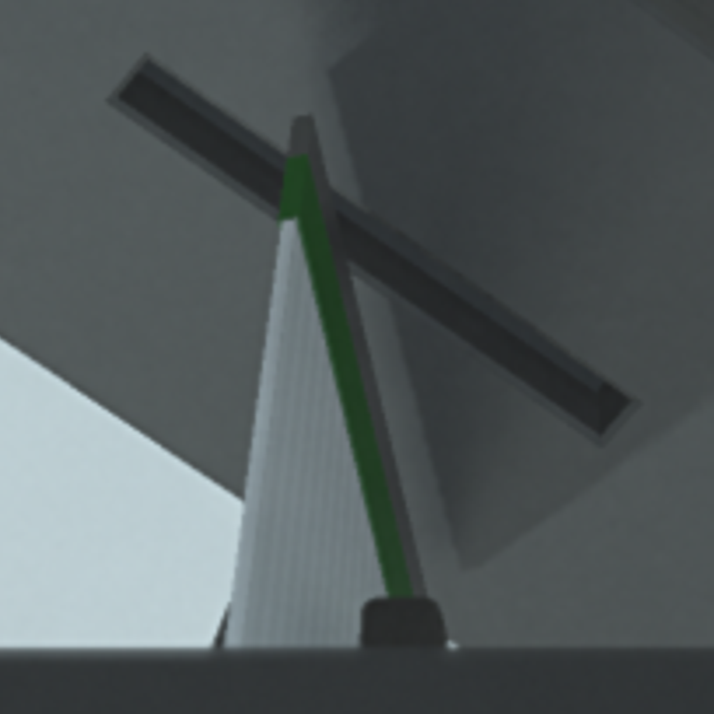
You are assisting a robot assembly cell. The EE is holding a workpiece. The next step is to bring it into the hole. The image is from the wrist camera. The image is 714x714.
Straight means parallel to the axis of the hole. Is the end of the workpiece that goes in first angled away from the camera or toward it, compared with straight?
away

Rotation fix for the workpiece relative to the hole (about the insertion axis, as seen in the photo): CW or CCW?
CCW

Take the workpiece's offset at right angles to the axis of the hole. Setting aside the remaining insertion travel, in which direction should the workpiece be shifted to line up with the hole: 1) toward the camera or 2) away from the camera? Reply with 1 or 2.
1

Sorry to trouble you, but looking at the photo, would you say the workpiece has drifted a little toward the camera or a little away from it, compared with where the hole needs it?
away

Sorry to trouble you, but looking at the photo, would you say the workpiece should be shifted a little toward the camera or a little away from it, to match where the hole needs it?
toward
